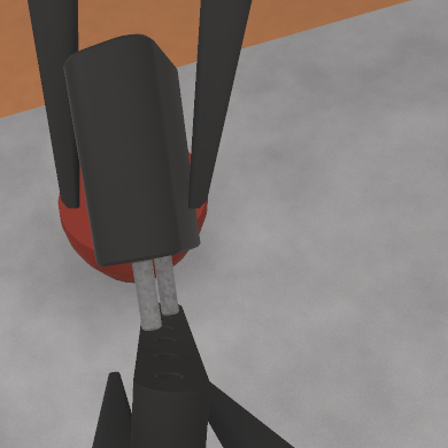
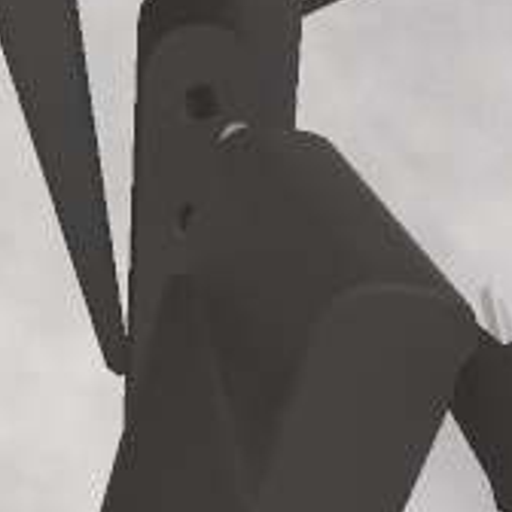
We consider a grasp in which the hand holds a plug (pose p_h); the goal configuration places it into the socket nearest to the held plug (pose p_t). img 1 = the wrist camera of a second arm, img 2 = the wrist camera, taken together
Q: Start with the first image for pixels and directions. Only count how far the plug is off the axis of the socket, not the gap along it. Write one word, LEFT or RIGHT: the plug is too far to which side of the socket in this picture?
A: LEFT

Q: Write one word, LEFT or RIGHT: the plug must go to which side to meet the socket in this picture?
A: RIGHT

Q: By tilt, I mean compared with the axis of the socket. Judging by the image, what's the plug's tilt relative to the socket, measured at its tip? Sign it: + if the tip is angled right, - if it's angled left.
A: 11°

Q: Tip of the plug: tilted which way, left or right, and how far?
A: 11° to the right

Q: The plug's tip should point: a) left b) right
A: a
